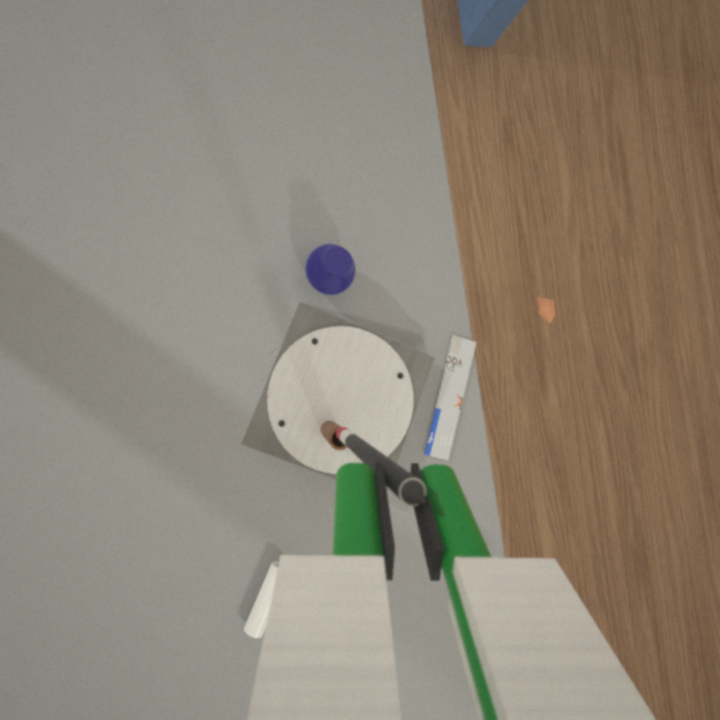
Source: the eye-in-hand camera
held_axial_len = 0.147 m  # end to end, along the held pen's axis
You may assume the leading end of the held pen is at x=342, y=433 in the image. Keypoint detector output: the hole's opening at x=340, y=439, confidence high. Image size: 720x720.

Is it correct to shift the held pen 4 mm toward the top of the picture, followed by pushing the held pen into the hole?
Not yet. That move goes the wrong way. Move the held pen 4 mm toward the bottom of the picture. Then push it straight in.
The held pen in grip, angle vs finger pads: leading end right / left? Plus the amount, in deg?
Left, 8 degrees
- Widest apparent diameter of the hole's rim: 18 px
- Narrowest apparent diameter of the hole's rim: 17 px
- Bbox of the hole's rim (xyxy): [331, 430, 348, 447]
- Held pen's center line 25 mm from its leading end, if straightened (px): x=348, y=437
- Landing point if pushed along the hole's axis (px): x=340, y=431
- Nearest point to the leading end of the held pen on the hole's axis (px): x=342, y=441
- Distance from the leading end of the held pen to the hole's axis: 4 mm
